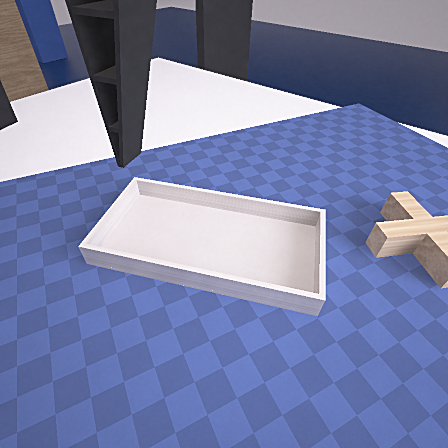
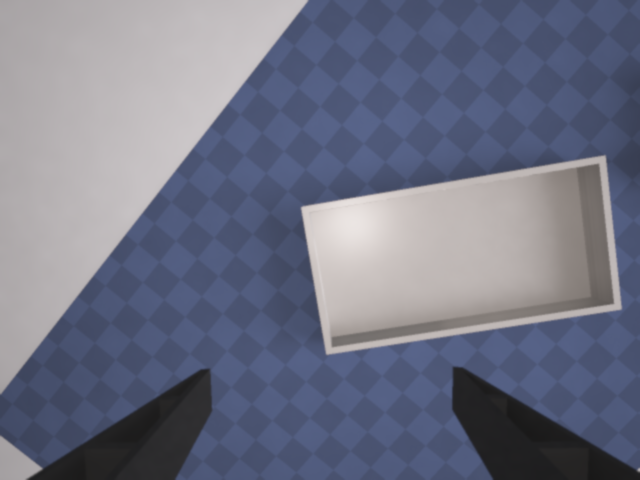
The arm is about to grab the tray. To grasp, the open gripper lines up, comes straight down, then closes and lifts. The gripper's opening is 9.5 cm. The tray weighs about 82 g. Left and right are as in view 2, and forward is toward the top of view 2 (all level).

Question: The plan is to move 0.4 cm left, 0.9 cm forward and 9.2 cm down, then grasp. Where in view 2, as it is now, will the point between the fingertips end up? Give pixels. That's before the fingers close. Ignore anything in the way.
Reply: (323, 303)

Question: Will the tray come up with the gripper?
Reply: Yes.
